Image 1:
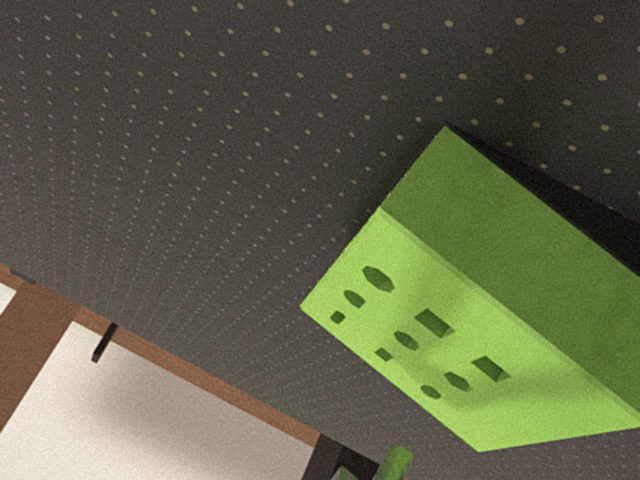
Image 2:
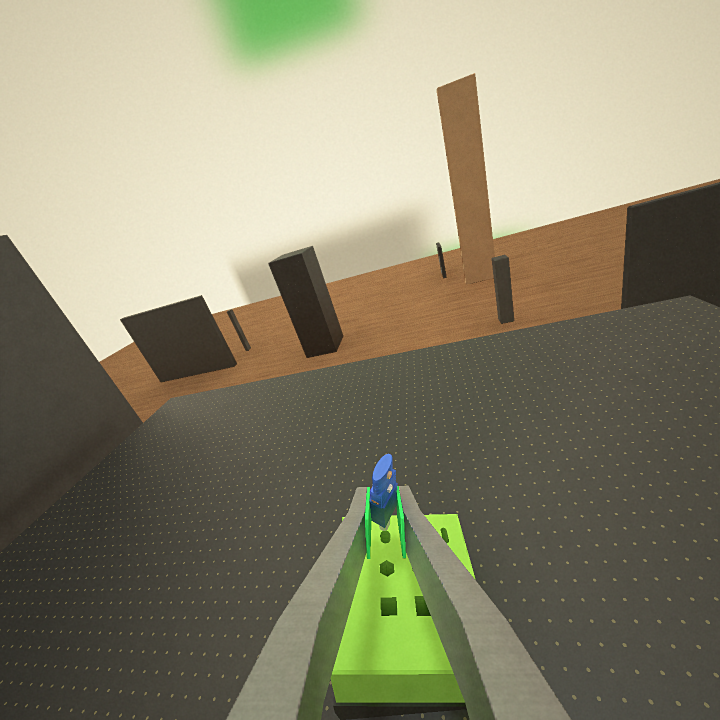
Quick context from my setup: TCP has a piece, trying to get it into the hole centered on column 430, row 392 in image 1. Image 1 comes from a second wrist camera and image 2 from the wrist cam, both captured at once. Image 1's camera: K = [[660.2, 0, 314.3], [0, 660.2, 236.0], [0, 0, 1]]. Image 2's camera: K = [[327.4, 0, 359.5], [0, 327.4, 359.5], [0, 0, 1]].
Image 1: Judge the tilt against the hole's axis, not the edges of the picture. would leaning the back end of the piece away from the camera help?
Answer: yes
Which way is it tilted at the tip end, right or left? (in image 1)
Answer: left
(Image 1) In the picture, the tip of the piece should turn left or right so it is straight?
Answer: right
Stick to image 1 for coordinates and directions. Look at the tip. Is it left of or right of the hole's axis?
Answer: Right
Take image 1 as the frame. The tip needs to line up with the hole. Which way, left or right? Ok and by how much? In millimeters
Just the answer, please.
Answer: Left, 1.9 mm
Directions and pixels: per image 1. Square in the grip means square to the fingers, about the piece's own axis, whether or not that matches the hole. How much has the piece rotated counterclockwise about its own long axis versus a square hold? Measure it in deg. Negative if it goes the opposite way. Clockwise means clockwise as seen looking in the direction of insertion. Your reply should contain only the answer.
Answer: -30.2
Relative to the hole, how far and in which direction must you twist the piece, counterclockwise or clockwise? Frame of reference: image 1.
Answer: Twist it 30.2° counterclockwise.
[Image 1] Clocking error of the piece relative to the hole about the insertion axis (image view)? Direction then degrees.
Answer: CW 30.2 deg
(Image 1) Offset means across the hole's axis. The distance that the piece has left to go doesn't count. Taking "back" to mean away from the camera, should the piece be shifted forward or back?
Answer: back
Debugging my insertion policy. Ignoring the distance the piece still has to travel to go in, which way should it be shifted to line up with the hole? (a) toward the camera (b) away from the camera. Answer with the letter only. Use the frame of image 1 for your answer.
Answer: b
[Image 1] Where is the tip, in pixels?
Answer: (401, 452)
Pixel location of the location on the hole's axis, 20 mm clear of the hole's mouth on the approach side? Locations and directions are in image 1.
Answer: (392, 452)
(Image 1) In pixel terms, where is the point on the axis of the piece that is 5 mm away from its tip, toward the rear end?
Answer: (393, 468)
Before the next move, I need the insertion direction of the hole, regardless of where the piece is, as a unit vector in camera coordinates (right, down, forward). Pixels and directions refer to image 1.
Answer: [0.58, -0.69, 0.43]
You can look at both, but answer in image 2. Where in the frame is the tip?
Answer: (384, 524)
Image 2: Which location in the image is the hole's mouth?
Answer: (385, 536)
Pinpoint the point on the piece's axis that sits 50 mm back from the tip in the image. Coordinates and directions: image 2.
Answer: (382, 473)
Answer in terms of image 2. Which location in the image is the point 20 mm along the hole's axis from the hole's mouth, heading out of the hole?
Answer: (384, 512)
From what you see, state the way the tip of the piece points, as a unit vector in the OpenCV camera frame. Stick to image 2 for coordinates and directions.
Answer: [0.07, 0.75, 0.66]
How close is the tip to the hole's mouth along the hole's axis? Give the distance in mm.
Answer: 20.7 mm
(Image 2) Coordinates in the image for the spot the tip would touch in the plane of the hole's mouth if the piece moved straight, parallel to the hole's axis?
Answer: (386, 550)
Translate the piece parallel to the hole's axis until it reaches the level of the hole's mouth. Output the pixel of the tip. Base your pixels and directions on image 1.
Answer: (442, 387)
